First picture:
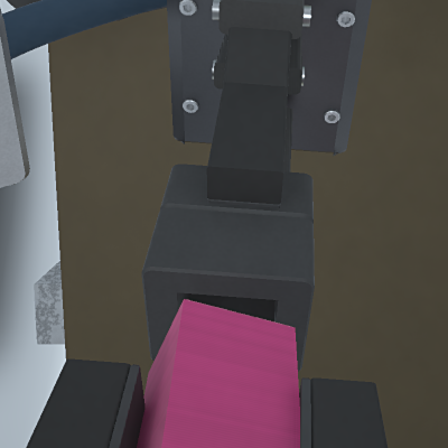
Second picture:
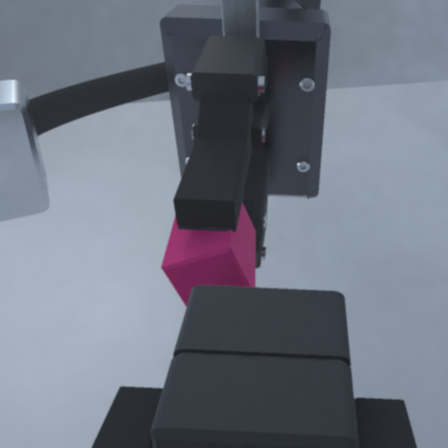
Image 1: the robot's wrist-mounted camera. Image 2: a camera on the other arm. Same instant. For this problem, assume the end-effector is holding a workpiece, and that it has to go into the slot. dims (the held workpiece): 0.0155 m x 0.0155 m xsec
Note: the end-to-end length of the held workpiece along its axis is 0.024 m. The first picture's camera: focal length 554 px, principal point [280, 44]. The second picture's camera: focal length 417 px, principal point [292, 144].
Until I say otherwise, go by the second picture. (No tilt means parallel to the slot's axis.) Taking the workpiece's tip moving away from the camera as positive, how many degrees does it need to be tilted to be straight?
4°

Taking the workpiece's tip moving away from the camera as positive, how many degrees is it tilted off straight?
-4°

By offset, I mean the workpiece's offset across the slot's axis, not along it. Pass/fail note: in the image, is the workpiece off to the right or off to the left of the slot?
Off to the left

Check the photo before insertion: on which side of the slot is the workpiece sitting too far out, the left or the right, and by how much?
The left, 13.5 mm

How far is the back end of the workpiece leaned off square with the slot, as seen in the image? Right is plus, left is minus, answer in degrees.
-5°

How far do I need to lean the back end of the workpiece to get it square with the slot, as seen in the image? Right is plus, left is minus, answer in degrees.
5°

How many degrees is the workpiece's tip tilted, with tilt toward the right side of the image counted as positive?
5°
